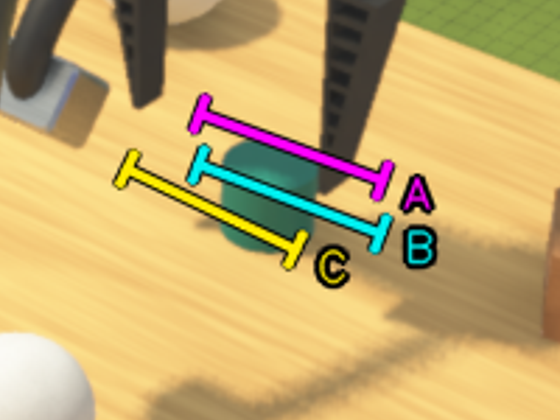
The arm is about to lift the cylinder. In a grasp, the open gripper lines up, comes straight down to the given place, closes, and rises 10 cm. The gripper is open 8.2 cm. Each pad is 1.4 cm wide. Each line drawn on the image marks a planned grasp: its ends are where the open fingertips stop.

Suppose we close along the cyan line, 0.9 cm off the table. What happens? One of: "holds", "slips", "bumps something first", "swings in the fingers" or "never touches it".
holds
